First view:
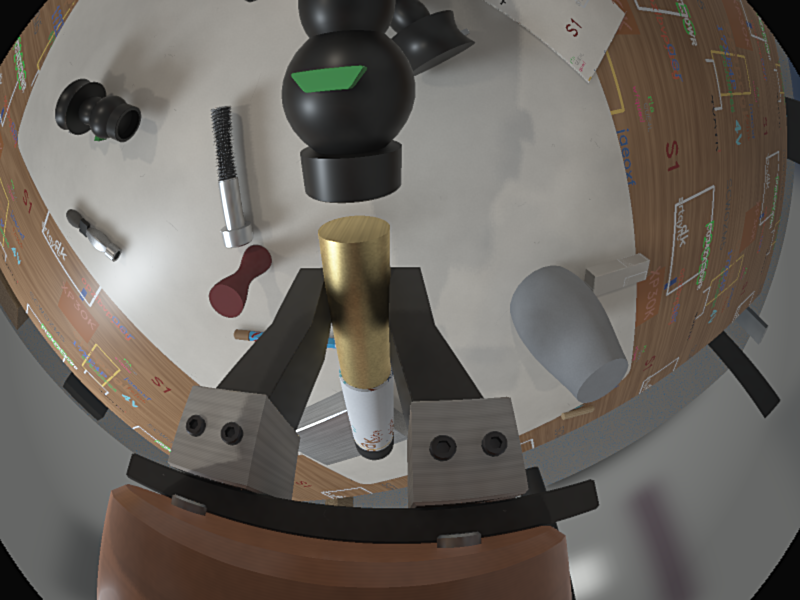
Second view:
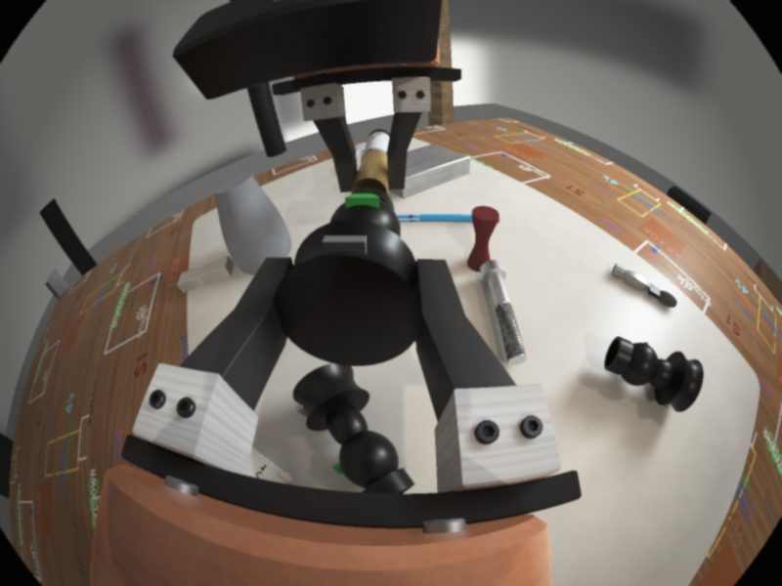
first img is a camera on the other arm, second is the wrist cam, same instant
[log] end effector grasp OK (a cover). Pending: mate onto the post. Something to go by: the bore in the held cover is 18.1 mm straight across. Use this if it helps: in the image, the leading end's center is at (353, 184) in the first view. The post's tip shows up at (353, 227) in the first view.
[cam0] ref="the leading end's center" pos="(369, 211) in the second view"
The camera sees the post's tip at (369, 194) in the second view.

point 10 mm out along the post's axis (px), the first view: (351, 186)
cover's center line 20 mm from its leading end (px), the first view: (348, 99)
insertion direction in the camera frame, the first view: [-0.01, 0.80, 0.60]
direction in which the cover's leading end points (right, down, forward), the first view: [-0.01, 0.73, 0.69]
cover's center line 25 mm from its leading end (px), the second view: (363, 236)
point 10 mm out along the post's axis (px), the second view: (367, 204)
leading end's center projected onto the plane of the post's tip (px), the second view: (370, 201)
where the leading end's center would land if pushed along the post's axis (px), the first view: (355, 221)
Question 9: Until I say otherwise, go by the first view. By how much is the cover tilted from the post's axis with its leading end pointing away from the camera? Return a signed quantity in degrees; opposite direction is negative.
6.3
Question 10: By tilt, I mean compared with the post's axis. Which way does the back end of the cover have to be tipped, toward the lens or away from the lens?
Away from the lens
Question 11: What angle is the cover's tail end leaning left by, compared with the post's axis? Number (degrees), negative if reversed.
0.9
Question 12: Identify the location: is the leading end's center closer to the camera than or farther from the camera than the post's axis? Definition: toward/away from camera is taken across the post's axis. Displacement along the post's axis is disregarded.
farther
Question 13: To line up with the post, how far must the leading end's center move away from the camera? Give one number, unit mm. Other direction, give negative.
-4
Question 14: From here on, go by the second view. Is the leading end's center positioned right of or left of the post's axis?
right
